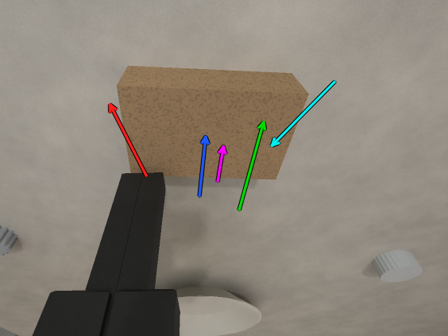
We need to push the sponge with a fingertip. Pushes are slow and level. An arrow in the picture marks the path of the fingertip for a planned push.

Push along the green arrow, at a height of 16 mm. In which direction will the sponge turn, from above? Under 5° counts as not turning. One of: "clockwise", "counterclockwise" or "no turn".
counterclockwise

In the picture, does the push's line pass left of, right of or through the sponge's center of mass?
Right of it

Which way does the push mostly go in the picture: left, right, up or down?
up

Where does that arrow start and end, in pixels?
From (239, 209) to (263, 122)
